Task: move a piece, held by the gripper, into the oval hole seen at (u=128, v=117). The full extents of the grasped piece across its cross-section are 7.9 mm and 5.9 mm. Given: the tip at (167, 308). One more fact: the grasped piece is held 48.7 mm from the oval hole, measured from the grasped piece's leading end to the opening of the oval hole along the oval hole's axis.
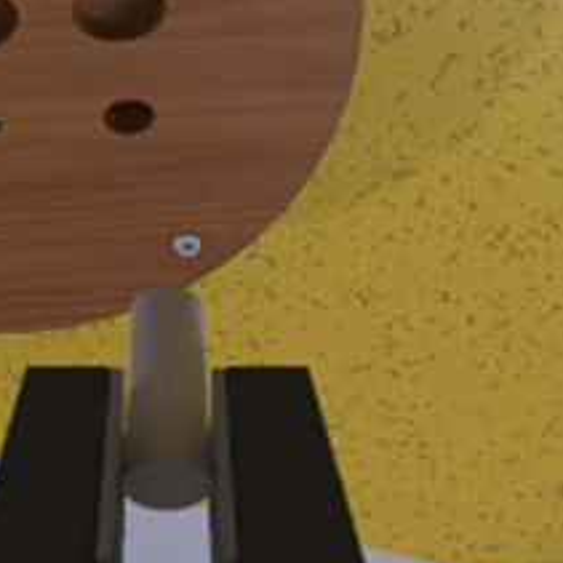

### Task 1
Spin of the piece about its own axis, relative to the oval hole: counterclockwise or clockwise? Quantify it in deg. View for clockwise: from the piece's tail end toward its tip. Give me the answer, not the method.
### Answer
Clockwise, 4°

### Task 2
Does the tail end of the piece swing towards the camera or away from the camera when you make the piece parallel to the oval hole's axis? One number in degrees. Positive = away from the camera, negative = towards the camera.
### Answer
4

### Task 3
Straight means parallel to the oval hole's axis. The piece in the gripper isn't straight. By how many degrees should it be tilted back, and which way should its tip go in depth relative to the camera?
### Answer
4°, tip toward the camera

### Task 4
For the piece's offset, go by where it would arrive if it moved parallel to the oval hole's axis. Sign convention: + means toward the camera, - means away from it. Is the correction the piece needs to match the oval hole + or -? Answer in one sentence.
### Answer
The correction is -.

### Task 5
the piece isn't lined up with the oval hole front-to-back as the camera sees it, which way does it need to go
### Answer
back, away from the camera

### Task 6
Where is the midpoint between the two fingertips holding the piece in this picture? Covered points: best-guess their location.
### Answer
(167, 442)

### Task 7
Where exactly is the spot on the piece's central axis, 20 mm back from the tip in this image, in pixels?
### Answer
(167, 447)

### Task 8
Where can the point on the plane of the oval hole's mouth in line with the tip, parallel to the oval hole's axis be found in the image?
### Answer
(161, 90)

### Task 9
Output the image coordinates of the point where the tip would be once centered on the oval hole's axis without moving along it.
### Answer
(122, 342)

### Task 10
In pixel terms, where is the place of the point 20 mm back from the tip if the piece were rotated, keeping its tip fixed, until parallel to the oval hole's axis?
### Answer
(171, 458)
